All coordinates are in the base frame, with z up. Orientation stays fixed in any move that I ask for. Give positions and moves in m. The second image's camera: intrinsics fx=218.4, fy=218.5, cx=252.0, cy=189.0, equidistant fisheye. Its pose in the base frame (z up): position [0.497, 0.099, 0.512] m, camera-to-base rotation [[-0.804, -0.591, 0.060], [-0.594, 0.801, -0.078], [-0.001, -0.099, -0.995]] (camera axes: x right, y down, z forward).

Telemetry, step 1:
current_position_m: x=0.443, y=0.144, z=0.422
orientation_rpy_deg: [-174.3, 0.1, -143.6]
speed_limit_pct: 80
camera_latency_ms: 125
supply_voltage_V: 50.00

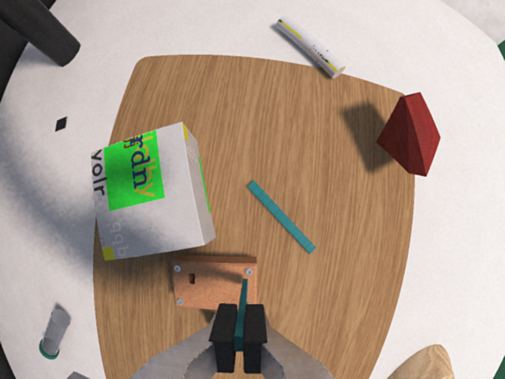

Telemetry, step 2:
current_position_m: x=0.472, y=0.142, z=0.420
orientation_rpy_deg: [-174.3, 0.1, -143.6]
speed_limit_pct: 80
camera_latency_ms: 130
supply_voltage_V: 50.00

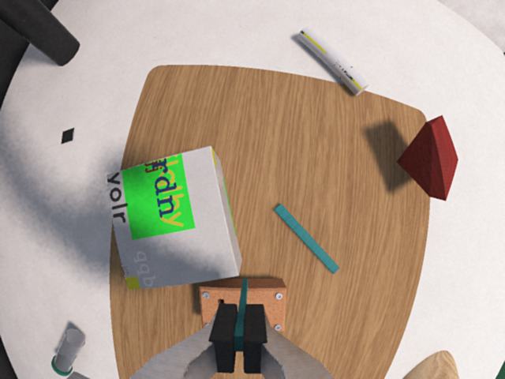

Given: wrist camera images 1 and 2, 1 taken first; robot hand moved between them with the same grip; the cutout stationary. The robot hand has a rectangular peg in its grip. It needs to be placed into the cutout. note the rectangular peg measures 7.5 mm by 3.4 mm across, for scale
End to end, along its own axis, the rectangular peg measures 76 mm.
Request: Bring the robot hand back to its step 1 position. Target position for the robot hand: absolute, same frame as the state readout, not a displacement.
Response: x=0.443, y=0.144, z=0.422
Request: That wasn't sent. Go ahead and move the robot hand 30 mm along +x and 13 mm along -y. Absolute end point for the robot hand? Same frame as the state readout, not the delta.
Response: x=0.502, y=0.129, z=0.420
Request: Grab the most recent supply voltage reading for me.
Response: 50.00 V
